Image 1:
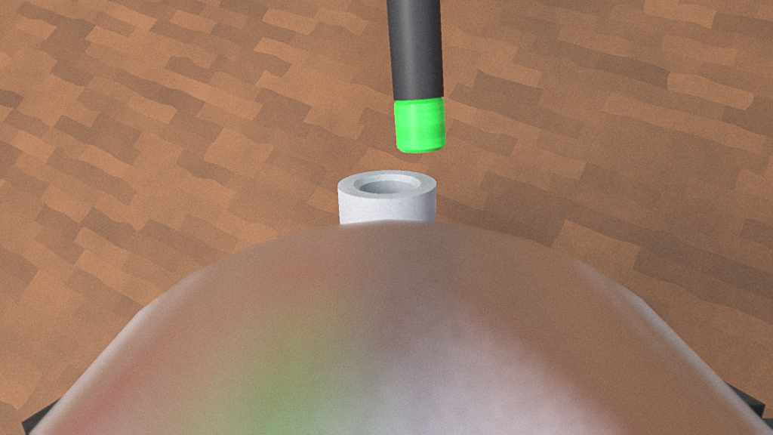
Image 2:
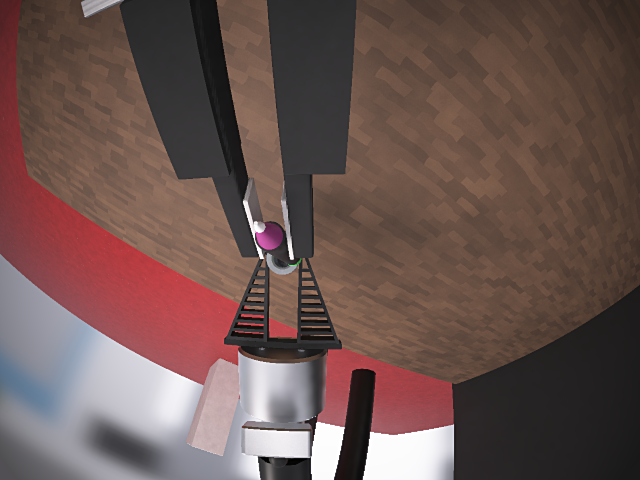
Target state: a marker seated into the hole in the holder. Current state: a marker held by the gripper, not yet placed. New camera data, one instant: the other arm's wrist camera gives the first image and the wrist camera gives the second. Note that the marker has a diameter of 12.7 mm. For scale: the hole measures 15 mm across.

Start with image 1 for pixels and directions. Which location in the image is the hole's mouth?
x=387, y=183

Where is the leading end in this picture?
x=421, y=149

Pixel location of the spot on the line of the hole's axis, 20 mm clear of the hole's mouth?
x=385, y=106

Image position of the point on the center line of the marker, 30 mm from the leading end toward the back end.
x=414, y=25

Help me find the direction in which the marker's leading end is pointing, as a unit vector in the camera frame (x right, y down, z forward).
[0.08, 0.95, 0.31]

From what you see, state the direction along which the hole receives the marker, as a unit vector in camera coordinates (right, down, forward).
[0.02, 0.93, 0.36]

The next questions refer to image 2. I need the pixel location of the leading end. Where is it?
x=293, y=258

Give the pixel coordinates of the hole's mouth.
x=282, y=258

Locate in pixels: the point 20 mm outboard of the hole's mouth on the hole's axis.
x=280, y=257

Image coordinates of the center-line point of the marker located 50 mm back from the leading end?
x=285, y=250

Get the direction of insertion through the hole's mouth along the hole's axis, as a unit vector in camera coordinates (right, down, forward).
[-0.05, 0.09, 0.99]

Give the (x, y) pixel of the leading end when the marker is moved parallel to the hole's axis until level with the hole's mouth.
x=293, y=258

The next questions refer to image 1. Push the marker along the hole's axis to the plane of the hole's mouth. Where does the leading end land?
x=421, y=181

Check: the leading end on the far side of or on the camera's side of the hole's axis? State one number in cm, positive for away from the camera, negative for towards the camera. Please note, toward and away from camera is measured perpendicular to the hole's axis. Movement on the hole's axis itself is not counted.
0.07

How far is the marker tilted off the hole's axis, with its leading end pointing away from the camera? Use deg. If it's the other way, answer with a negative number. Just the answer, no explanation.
-3

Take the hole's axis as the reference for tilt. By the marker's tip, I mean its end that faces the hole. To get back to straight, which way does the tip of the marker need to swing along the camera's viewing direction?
Away from the camera

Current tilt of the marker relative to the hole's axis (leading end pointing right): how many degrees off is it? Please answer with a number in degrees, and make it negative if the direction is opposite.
3

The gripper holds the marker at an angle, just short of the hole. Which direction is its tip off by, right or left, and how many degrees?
Right, 3 degrees

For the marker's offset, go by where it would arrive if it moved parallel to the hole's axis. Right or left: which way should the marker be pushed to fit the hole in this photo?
It should be pushed to the left.

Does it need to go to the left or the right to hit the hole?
left

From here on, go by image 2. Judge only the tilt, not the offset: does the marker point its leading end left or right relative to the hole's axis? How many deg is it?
Right, 3°

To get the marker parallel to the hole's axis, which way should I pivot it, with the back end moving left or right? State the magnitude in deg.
Right, 3°
